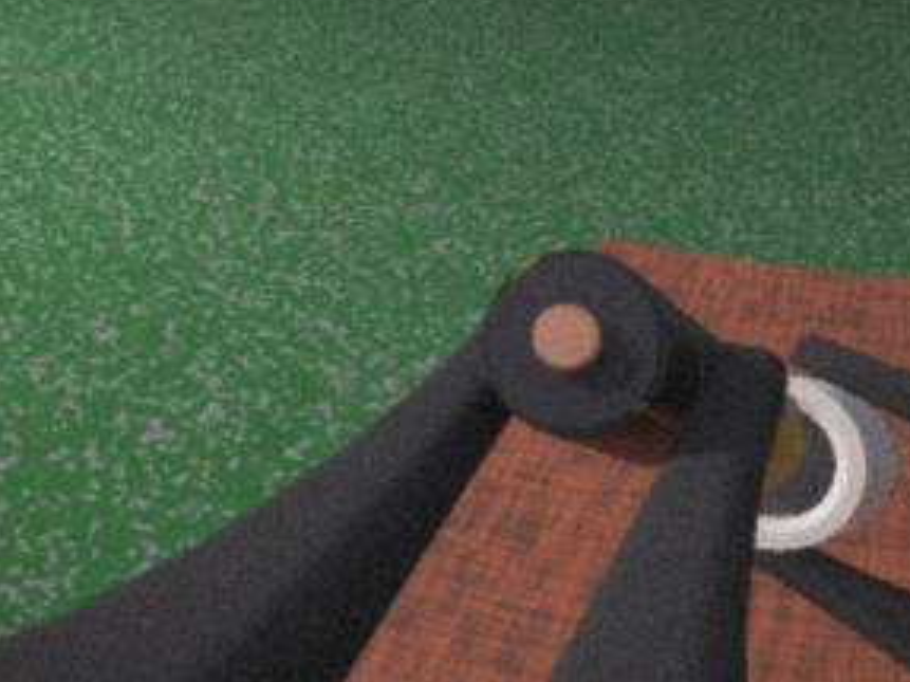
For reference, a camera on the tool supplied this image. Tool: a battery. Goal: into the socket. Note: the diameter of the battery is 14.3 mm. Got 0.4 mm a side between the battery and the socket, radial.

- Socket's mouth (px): [770, 461]
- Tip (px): [742, 433]
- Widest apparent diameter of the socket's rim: 127 px
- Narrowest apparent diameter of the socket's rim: 115 px
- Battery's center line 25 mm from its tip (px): [674, 399]
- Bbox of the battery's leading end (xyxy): [679, 373, 807, 494]
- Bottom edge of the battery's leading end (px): [745, 494]
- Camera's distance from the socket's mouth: 14.3 cm
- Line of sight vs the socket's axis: 16°
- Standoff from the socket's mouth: 12.8 mm
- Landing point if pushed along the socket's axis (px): [773, 434]

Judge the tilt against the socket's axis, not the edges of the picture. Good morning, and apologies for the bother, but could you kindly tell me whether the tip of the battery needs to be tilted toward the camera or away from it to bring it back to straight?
Toward

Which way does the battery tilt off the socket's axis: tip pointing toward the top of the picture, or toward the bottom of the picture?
Down

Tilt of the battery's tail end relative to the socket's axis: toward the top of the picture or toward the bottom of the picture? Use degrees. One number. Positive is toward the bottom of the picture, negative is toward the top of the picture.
-7

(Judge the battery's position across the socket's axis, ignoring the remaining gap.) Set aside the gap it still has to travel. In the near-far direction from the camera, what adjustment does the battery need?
Move it farther from the camera.

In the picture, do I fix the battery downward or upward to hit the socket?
Fix it downward in the picture.

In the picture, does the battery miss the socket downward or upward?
It misses upward in the picture.
